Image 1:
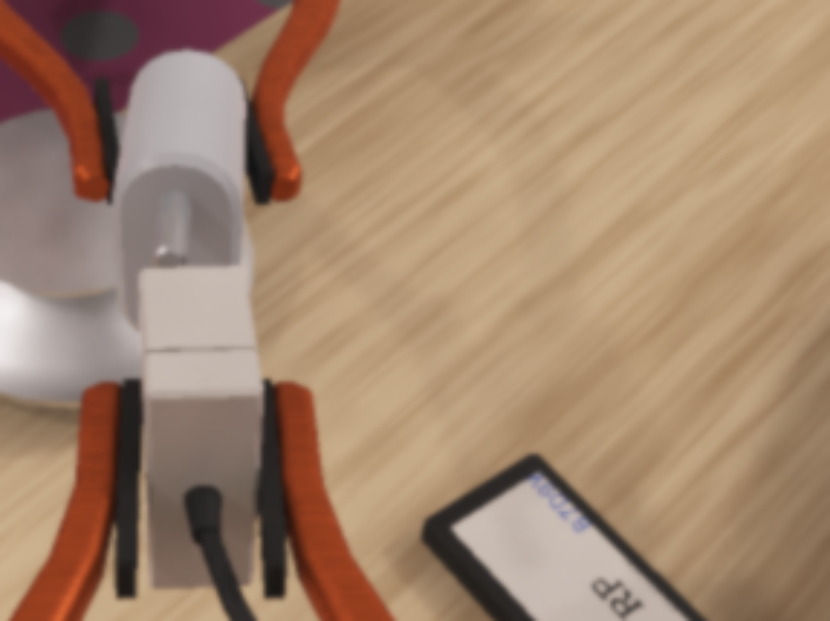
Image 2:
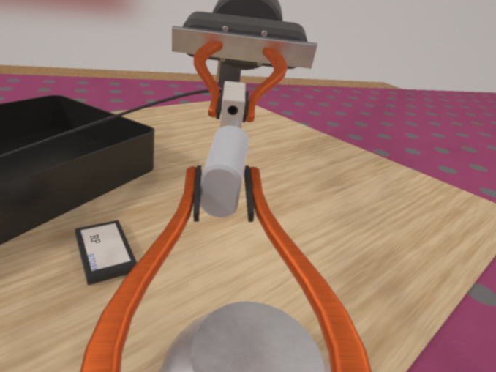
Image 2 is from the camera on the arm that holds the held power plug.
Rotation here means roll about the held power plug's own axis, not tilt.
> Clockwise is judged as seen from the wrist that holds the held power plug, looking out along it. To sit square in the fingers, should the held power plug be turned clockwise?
no

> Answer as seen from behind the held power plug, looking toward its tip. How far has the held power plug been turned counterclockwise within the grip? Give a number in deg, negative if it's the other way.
-5
